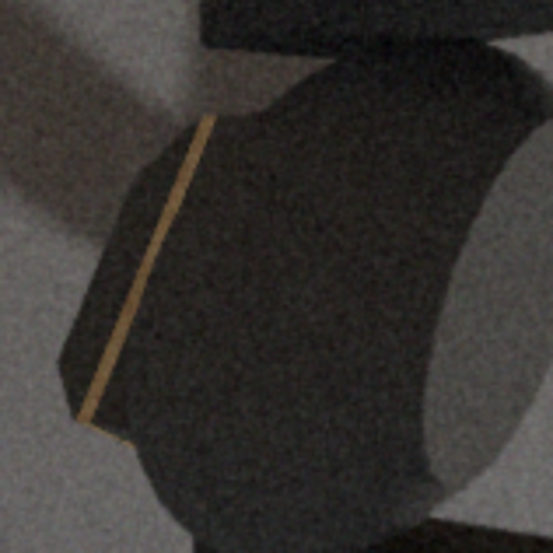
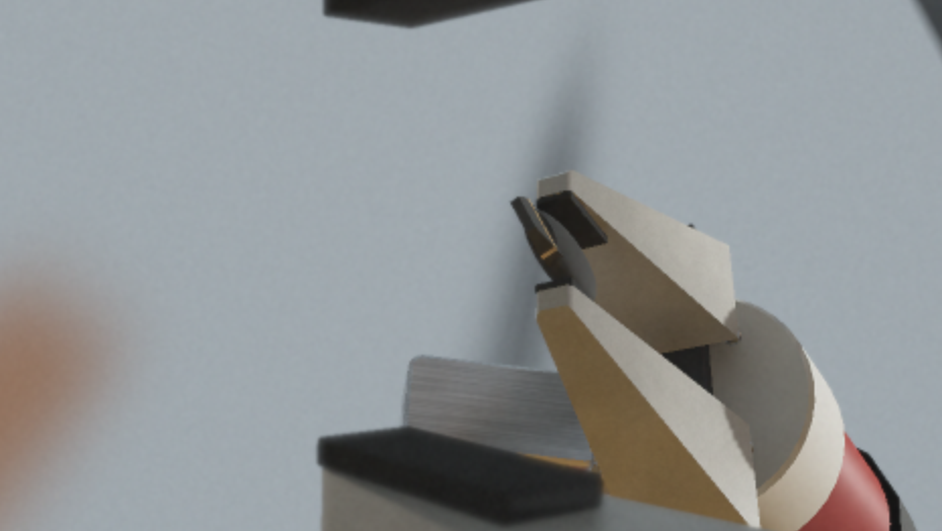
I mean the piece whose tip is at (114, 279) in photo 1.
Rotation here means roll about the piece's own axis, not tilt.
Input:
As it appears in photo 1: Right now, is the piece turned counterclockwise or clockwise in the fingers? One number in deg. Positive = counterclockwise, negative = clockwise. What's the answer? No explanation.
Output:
-24
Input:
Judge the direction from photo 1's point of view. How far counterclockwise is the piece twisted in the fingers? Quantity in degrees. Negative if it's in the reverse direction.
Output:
-24
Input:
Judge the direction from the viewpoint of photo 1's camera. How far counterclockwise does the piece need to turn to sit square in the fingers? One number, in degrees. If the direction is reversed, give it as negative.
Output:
+24
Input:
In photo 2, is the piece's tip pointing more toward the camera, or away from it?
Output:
toward
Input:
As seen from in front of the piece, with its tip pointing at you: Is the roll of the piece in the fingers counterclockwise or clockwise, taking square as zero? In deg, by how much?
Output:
counterclockwise, 24 deg
